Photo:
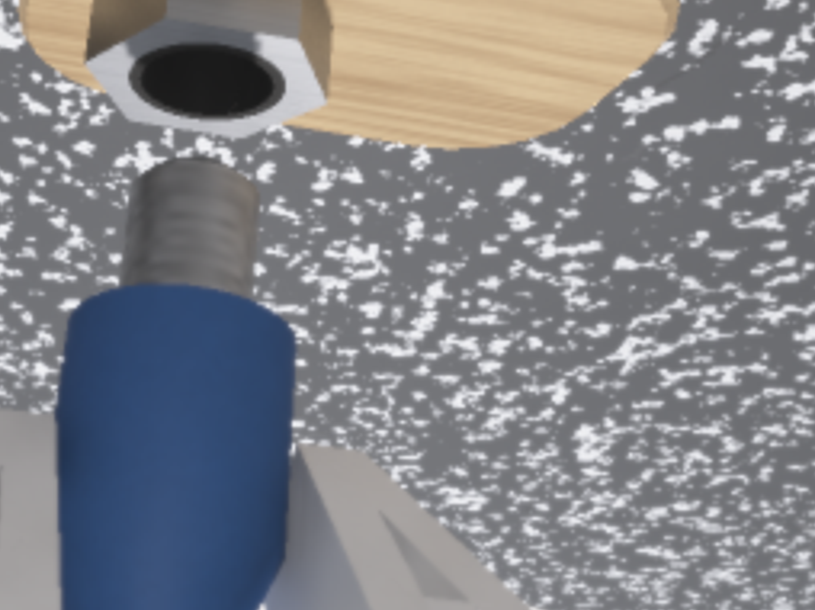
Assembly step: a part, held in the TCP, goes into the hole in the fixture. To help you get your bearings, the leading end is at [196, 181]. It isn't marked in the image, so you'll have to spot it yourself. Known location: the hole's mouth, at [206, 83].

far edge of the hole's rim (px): [203, 114]
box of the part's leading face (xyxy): [151, 155, 241, 205]
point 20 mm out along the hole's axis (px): [182, 315]
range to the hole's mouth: 10.1 cm
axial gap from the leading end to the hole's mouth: 8.7 mm
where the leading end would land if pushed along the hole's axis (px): [206, 83]
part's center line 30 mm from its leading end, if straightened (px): [156, 558]
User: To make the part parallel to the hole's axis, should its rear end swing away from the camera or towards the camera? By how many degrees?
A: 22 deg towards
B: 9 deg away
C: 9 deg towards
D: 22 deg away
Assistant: B
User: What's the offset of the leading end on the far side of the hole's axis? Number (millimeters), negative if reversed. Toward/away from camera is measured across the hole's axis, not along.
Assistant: 0.0
